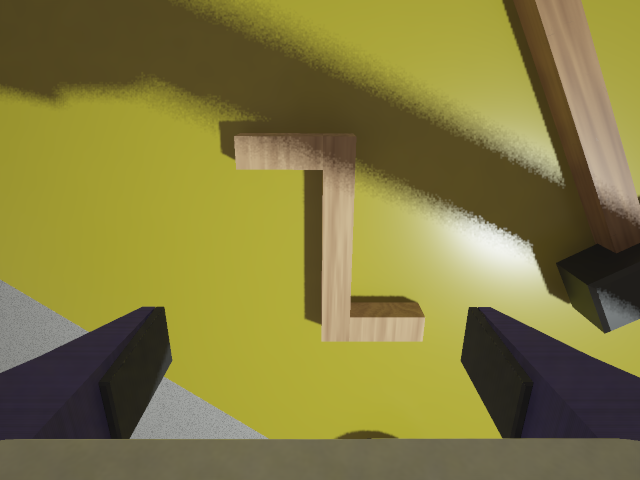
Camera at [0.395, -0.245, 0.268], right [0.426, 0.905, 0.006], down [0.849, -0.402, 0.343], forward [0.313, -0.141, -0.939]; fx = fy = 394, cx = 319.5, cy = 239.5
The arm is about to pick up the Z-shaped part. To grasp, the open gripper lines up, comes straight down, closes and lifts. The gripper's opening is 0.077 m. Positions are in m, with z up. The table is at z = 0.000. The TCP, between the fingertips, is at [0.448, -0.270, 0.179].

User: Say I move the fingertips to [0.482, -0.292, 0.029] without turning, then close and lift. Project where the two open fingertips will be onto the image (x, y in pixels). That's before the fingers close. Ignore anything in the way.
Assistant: [250, 255] and [368, 256]

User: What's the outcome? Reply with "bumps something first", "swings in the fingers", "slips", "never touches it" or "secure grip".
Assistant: never touches it

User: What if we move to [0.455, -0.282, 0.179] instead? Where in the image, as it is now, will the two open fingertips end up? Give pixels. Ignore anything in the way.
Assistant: [144, 368] and [428, 368]

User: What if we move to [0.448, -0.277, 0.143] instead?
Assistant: [188, 282] and [409, 282]

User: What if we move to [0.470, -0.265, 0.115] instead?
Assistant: [260, 284] and [439, 284]

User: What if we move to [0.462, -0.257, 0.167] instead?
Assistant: [247, 330] and [506, 330]
